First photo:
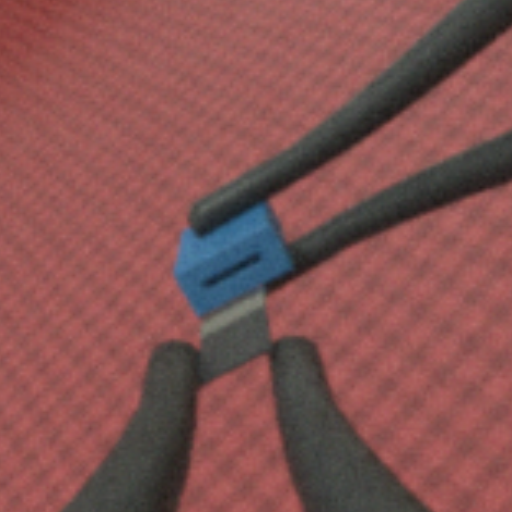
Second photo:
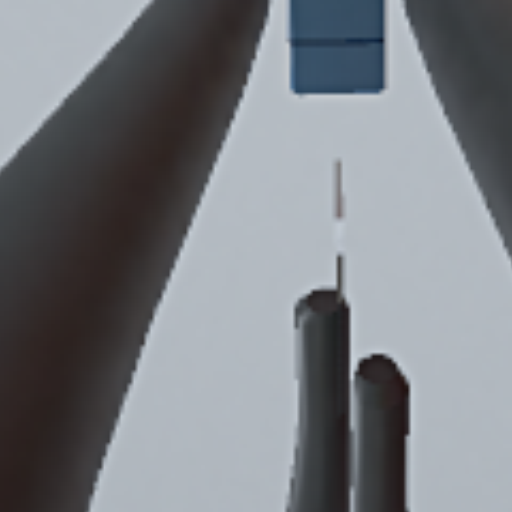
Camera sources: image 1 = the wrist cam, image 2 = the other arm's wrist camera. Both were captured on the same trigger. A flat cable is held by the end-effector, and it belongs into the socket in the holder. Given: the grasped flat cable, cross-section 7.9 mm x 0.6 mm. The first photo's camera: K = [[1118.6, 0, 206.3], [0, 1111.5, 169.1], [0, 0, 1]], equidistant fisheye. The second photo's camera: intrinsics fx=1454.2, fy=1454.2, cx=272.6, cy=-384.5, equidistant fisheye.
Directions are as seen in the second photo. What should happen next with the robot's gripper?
It's lined up and straight, so guide it straight in.

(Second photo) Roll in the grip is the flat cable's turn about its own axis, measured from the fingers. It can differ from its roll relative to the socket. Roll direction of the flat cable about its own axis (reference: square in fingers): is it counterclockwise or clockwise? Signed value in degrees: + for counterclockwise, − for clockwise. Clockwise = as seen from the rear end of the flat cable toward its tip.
+26.8
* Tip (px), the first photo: (232, 301)
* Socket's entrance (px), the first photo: (233, 272)
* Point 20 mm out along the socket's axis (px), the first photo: (234, 310)
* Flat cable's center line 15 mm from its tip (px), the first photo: (234, 336)
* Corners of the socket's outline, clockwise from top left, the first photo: (203, 283), (259, 253), (263, 260), (207, 290)
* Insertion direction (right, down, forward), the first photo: [0.02, -0.13, 0.99]
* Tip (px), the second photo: (338, 190)
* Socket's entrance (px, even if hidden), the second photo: (337, 41)
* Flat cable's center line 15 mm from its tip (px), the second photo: (340, 308)
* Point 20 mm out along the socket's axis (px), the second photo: (341, 223)
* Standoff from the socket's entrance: 16 mm
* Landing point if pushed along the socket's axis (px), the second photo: (335, 41)
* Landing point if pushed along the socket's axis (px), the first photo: (232, 271)
